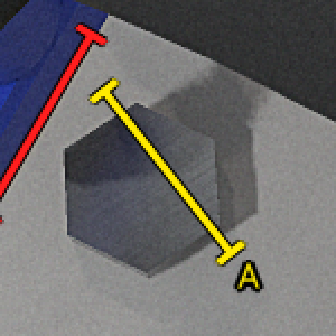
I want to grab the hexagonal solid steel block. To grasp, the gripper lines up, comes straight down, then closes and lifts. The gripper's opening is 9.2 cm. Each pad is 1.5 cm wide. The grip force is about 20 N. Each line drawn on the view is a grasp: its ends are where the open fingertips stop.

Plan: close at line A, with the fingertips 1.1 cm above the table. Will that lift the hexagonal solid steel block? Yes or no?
Yes
